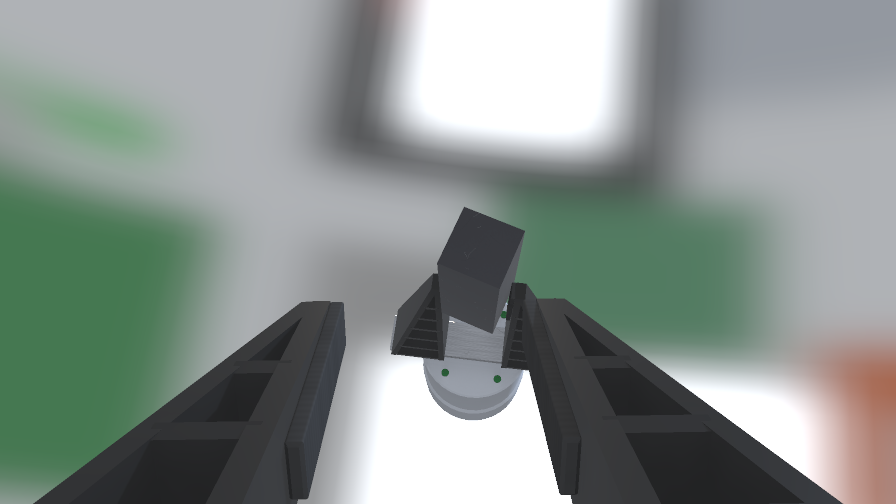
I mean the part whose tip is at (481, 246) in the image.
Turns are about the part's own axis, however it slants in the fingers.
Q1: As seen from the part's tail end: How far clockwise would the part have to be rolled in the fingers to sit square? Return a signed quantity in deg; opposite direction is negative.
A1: 17
